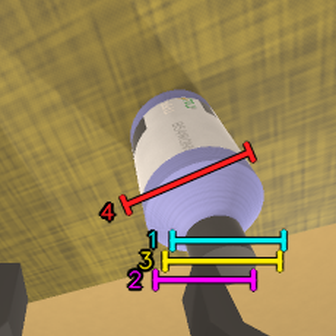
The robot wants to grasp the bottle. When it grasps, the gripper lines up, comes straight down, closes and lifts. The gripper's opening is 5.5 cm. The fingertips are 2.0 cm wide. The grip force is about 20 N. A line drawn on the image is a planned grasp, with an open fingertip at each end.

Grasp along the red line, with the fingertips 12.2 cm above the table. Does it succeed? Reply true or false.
false
